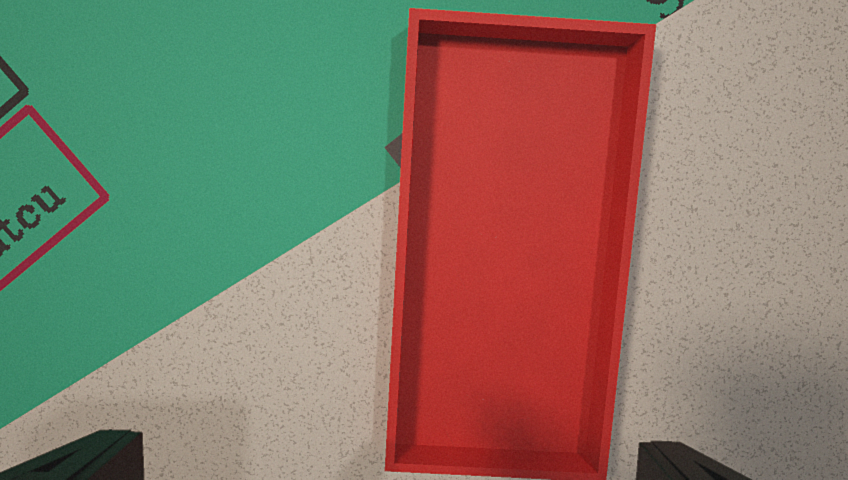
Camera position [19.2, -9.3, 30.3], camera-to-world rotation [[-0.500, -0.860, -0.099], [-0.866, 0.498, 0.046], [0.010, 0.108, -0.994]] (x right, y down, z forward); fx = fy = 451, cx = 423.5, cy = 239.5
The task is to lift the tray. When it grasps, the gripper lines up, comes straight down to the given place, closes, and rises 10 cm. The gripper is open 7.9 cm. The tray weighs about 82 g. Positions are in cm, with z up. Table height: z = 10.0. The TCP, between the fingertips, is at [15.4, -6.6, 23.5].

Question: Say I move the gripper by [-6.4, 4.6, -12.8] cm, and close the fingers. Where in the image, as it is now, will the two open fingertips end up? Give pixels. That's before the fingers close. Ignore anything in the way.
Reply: [307, 460] and [478, 463]

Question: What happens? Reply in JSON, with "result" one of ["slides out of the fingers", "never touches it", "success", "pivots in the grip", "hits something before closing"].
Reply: {"result": "hits something before closing"}

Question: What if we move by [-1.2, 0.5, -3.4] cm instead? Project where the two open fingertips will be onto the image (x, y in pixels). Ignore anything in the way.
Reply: [242, 437] and [569, 444]

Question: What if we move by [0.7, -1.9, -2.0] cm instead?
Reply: [264, 343] and [655, 352]

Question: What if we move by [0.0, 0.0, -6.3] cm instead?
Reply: [273, 342] and [535, 349]
